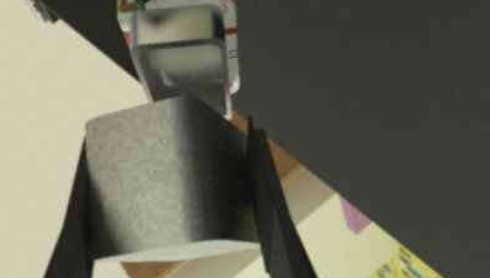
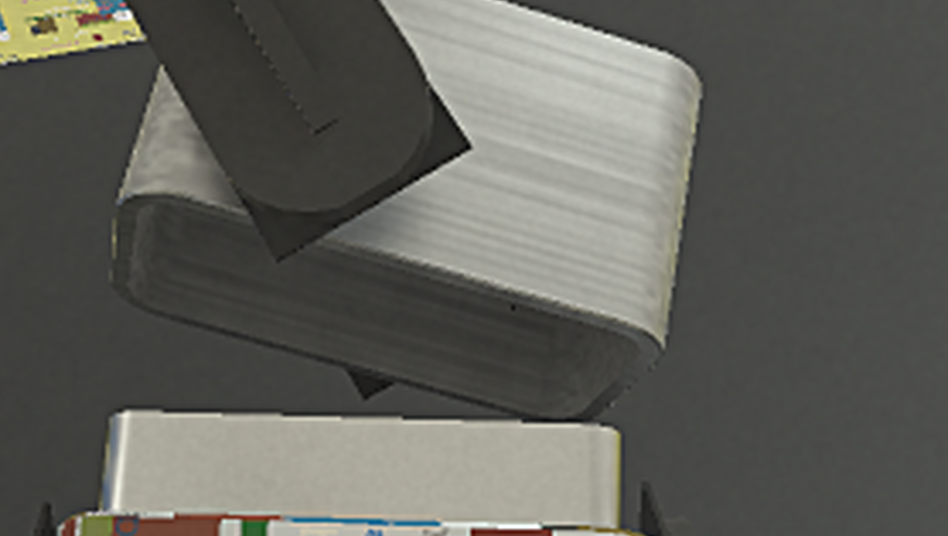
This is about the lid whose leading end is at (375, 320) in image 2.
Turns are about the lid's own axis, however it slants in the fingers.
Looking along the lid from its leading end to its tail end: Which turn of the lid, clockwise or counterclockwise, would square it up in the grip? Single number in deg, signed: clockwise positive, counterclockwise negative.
-22

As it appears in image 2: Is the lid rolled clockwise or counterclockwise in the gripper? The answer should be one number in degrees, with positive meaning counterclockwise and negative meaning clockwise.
-22
